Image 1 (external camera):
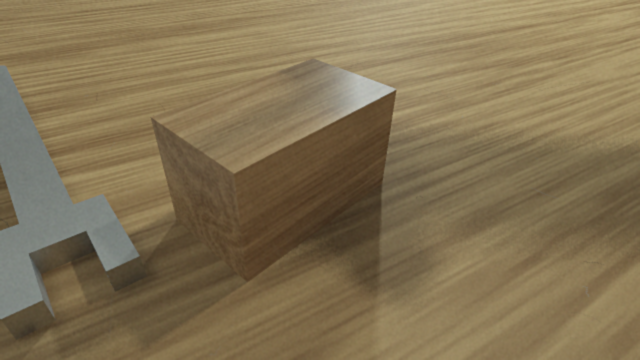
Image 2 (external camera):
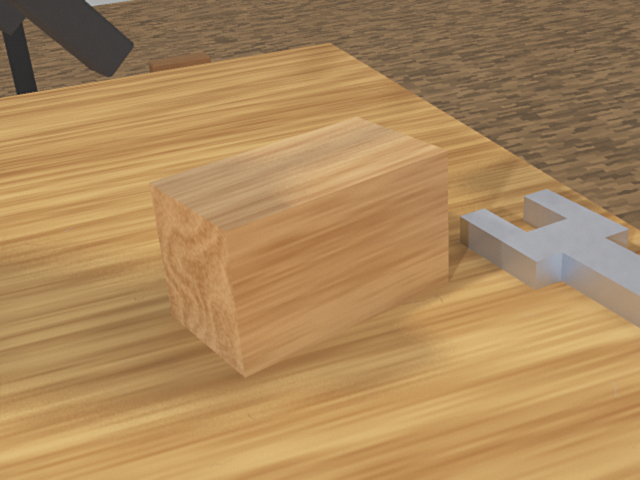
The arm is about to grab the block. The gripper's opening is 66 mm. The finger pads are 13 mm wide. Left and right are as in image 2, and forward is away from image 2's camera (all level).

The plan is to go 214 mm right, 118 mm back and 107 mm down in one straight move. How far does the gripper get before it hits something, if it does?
All the way
